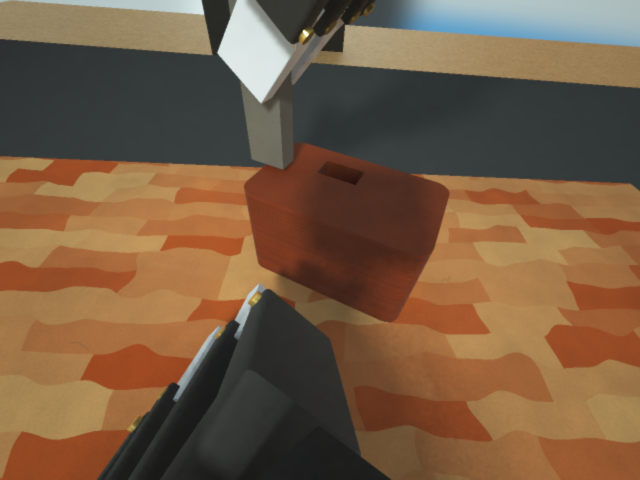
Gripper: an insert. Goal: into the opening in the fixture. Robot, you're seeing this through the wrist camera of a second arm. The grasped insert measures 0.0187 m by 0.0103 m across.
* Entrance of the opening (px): x=340, y=172
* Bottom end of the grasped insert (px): x=272, y=159
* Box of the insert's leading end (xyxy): [251, 150, 293, 169]
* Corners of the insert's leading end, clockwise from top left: x=251, y=159, x=263, y=150, x=293, y=159, x=283, y=169
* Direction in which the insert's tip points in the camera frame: [-0.05, 0.68, 0.73]
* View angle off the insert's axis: 59°
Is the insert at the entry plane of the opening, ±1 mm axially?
No
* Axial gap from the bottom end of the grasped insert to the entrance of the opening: 2.9 mm
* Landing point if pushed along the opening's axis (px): x=273, y=164
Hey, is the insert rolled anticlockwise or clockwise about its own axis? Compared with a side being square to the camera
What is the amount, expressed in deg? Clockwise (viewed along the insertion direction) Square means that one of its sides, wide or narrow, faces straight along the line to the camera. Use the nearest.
Clockwise, 35°
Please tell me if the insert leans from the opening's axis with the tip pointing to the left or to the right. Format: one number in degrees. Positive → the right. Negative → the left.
0
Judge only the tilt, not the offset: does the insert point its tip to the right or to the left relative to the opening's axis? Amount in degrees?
0°
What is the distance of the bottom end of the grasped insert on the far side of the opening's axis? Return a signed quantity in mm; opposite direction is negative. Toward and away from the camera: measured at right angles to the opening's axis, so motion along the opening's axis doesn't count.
5.5
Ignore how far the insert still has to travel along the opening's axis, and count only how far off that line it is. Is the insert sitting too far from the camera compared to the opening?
Yes
